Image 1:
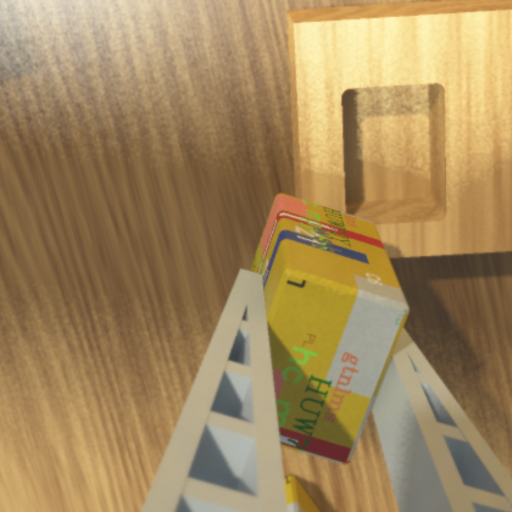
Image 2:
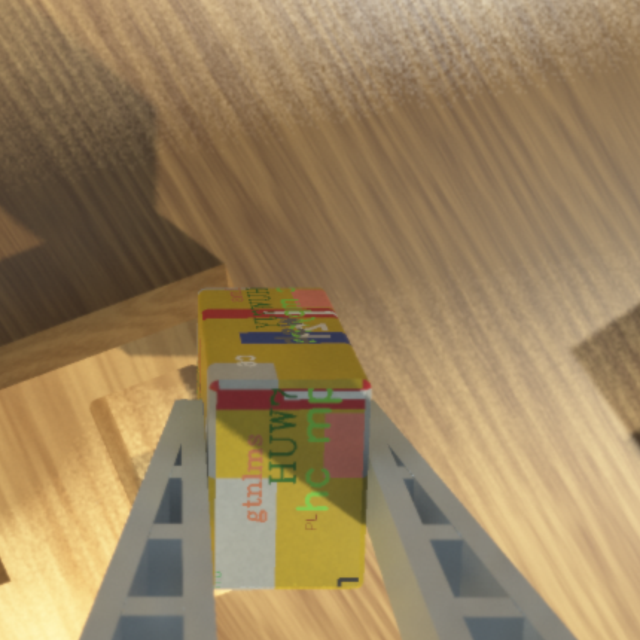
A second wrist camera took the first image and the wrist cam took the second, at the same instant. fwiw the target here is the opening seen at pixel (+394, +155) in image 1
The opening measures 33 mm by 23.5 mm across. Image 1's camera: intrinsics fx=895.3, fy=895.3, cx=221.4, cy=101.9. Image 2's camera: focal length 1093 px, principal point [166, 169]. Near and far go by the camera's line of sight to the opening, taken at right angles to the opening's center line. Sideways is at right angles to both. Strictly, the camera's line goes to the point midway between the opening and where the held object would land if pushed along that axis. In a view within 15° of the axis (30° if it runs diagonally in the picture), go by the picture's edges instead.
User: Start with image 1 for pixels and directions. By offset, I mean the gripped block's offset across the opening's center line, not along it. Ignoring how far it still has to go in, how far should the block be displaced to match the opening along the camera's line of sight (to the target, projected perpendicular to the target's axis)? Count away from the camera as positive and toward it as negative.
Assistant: -10.1 mm
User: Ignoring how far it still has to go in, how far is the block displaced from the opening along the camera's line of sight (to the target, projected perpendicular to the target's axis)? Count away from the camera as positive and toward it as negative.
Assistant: +10.1 mm
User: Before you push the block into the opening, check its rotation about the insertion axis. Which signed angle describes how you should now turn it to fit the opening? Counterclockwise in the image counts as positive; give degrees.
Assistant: +21°
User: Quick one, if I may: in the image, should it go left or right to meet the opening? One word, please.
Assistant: right
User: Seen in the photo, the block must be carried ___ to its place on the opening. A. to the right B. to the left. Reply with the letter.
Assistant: A
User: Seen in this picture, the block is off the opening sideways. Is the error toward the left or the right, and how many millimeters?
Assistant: Toward the left, 28.5 mm
